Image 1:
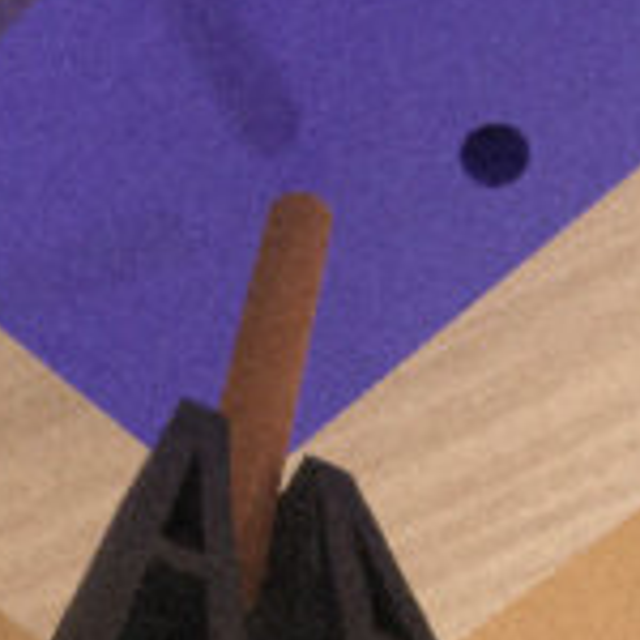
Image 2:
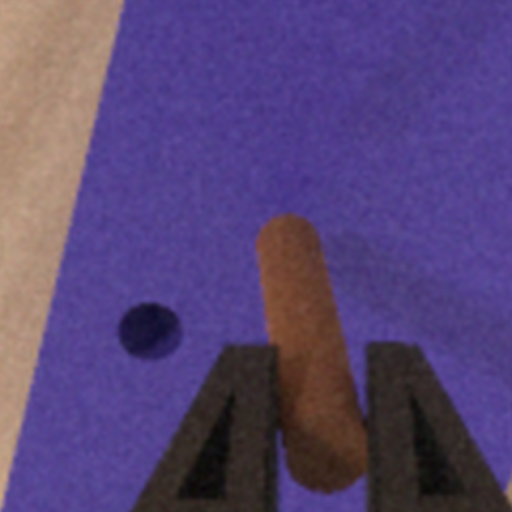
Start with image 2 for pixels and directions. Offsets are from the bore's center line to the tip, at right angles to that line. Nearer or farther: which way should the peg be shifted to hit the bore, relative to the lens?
Farther
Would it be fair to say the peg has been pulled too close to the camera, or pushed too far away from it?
pulled
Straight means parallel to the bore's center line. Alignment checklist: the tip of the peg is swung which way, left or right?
left
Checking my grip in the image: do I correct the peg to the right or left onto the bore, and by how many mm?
Left, 15.9 mm
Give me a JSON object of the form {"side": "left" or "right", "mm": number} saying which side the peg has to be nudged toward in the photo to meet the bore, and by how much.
{"side": "left", "mm": 15.9}
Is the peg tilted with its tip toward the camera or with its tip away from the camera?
It's tilted 6° with its tip away from the camera.
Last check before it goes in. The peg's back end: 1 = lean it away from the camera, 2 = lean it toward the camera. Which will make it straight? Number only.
1
